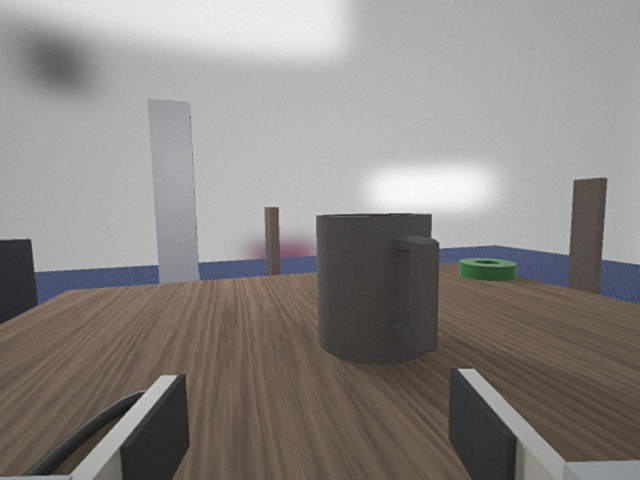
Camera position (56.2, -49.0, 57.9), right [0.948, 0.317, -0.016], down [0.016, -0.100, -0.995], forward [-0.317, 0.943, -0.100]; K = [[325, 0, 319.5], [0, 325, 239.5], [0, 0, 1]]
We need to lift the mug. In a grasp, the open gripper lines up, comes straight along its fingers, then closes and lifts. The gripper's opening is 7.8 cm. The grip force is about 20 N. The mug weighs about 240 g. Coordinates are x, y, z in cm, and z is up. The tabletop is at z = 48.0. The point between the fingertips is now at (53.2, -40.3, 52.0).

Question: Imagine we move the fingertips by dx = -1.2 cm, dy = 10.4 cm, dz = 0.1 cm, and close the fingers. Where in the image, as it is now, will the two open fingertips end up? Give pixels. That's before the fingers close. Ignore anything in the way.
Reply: (291, 303) and (418, 301)

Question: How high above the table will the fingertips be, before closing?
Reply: 4.1 cm

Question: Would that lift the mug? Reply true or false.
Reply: false
